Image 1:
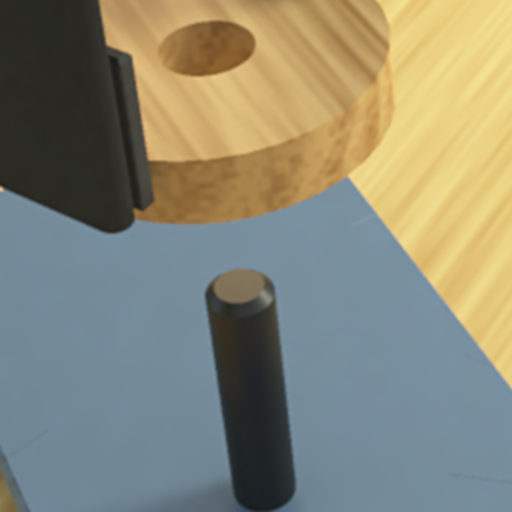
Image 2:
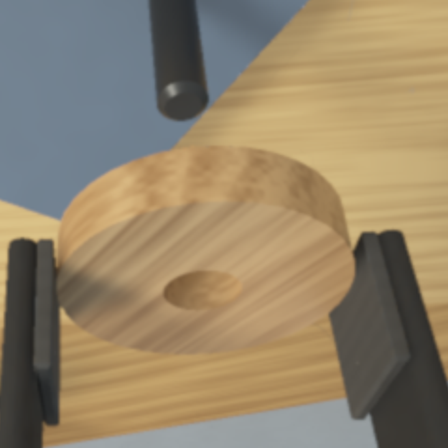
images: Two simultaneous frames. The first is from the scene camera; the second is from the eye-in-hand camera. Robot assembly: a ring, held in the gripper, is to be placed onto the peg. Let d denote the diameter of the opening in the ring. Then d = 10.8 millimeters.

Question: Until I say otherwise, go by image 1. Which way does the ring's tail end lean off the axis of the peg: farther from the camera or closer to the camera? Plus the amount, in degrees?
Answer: Farther, 2°

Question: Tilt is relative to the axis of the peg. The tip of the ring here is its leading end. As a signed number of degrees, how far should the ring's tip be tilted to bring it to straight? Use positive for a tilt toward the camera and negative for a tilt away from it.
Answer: -2°
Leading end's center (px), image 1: [216, 111]
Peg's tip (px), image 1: [239, 285]
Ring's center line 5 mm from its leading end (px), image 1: [210, 74]
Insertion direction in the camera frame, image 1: [0.03, 0.77, 0.64]
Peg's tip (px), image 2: [183, 107]
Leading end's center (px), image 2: [197, 239]
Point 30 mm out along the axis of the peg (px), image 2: [199, 257]
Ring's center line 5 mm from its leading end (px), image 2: [200, 269]
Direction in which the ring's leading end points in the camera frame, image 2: [0.00, -0.88, 0.48]
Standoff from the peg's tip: 26.9 mm
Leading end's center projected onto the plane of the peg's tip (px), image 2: [183, 107]
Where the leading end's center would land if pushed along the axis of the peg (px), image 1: [238, 285]
